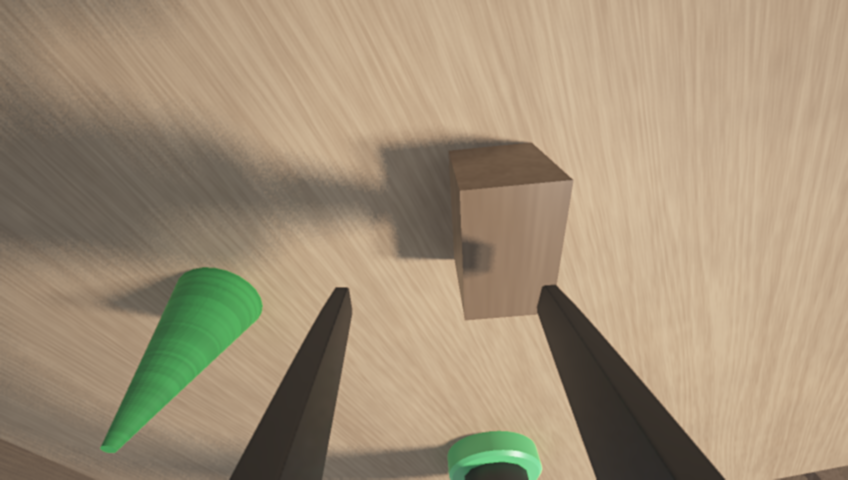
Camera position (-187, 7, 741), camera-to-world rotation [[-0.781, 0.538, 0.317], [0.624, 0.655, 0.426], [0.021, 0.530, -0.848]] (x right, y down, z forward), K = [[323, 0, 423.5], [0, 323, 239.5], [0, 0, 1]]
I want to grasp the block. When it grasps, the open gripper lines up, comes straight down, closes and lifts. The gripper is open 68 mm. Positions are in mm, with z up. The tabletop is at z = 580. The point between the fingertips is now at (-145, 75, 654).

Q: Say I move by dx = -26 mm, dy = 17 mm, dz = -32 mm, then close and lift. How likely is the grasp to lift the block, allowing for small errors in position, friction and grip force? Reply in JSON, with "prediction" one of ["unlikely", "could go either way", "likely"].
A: {"prediction": "likely"}

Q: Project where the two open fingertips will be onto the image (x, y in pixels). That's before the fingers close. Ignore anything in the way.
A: (432, 243) and (585, 241)
